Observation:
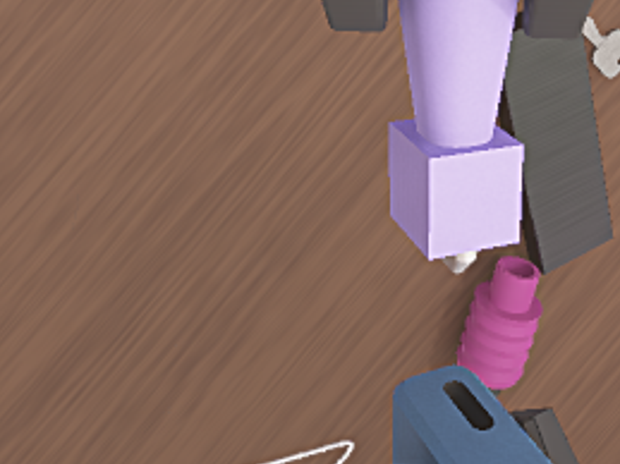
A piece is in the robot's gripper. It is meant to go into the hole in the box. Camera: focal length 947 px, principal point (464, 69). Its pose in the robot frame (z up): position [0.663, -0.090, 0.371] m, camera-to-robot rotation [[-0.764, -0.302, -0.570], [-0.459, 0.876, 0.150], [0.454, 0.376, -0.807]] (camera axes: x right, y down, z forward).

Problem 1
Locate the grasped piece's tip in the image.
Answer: (451, 265)

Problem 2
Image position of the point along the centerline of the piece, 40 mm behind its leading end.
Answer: (456, 42)

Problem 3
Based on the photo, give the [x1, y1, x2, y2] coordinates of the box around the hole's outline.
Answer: [443, 380, 494, 430]

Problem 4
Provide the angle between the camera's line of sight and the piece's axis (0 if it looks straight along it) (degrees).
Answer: 62 degrees

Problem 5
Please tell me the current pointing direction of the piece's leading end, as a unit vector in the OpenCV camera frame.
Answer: [-0.02, 0.96, 0.28]

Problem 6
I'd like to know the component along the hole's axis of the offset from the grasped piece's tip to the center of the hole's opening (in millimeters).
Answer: 25.6 mm

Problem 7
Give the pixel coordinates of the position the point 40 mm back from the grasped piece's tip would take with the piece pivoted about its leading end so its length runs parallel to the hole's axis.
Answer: (460, 45)

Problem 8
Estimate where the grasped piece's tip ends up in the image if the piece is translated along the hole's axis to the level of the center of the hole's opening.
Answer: (447, 389)

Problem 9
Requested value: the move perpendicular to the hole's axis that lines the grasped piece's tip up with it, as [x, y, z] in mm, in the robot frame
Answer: [-1.1, -1.1, 5.4]

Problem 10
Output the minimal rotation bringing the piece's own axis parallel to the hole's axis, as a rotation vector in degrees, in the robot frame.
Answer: [-2, -1, 0]

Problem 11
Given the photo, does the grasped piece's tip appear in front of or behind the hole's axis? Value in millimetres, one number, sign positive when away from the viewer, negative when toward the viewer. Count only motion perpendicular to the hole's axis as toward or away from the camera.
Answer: 4.1

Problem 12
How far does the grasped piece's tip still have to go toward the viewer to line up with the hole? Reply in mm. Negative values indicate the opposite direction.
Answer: 4.1

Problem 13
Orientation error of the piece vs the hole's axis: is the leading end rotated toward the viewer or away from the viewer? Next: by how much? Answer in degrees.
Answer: toward, 2 degrees

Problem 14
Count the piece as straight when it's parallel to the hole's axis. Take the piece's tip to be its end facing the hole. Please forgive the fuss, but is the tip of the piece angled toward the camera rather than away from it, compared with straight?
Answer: Yes

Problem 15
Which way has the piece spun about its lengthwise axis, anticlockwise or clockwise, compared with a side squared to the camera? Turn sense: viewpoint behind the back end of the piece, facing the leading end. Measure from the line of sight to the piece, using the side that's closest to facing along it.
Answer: anticlockwise

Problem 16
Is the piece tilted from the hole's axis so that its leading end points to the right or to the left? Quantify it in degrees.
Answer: right, 1 degree
